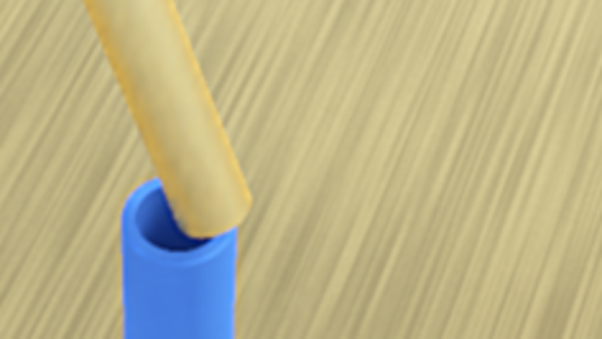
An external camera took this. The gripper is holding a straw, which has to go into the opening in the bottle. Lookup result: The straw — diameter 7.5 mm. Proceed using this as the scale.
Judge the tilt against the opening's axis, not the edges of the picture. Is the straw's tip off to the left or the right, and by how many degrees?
The right, 17°

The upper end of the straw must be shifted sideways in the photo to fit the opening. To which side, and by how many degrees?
Right, 17°

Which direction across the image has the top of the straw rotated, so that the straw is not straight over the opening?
Left

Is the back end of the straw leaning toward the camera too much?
No

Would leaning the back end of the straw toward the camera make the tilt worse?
No

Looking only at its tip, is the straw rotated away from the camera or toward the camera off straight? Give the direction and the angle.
Toward the camera, 9°

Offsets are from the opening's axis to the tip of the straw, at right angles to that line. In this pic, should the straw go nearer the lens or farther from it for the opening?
Farther

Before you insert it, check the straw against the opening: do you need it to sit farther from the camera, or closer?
Farther

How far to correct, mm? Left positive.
3.4 mm
